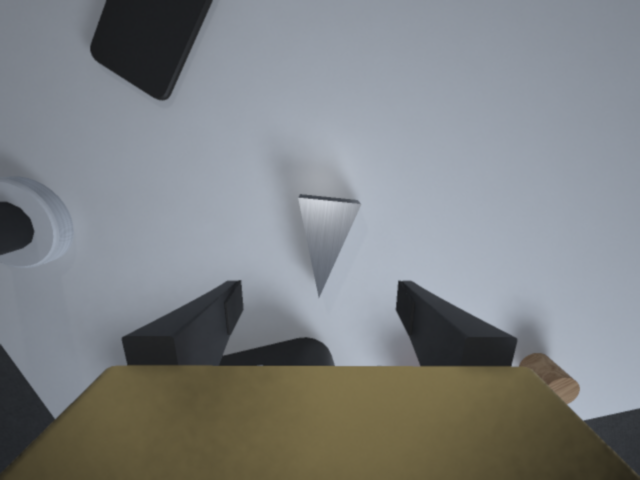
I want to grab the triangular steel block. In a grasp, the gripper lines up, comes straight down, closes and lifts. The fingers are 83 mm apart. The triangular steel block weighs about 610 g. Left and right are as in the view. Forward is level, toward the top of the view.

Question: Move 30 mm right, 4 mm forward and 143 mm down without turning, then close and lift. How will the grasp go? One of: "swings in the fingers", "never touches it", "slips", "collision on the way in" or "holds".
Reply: collision on the way in

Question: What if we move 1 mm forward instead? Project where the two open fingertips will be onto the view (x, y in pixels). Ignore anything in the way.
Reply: (242, 292) and (396, 293)

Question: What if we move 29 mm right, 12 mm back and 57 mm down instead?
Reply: (302, 273) and (413, 273)
